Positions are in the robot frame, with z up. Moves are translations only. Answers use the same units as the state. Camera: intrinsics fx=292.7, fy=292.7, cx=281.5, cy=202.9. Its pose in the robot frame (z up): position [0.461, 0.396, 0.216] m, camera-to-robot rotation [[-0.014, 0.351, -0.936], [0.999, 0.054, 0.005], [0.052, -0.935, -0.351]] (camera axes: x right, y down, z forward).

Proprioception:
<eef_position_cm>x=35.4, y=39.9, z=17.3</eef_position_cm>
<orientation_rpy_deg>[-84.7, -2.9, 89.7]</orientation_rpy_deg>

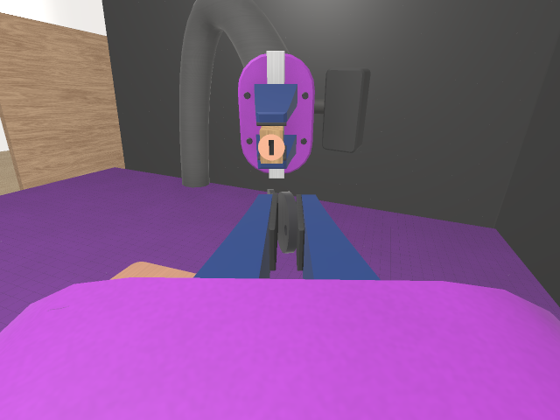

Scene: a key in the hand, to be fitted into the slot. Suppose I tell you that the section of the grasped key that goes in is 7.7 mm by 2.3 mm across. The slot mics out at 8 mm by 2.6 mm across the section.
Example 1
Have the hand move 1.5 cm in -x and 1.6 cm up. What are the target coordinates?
x=33.9, y=39.9, z=18.9
